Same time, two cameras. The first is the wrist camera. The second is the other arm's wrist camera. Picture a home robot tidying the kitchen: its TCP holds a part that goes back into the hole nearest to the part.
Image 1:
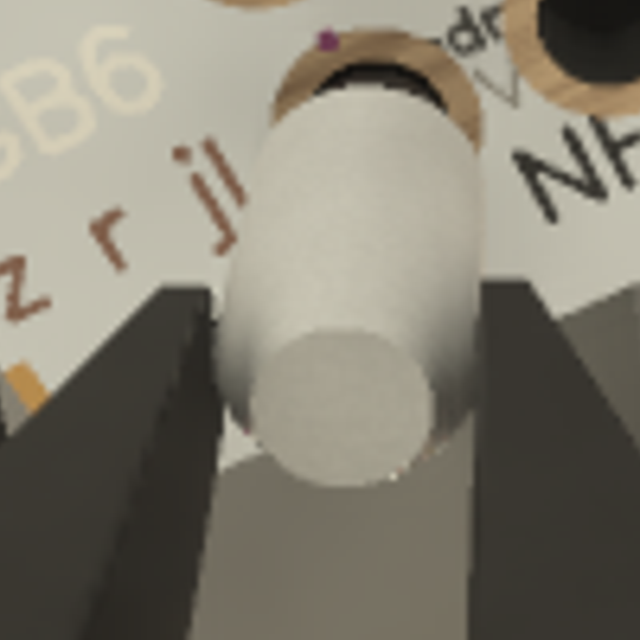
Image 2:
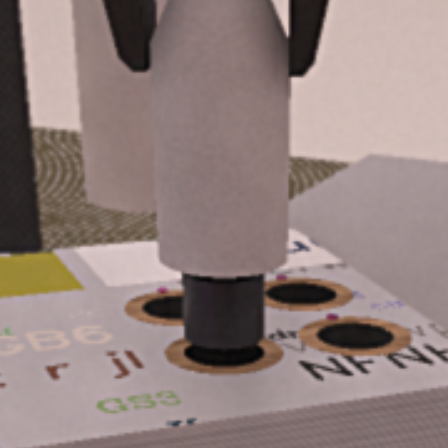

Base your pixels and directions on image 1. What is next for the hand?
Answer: It's lined up and straight, so slide it straight in.
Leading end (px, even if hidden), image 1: [377, 130]
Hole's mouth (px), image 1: [378, 126]
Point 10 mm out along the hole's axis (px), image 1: [372, 172]
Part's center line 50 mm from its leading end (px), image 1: [342, 406]
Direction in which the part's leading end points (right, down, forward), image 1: [-0.05, -0.43, 0.90]
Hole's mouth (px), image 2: [224, 352]
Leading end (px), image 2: [224, 346]
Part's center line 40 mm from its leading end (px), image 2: [221, 71]
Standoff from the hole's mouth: 1 mm
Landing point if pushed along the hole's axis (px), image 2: [224, 352]
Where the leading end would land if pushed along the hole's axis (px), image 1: [378, 126]
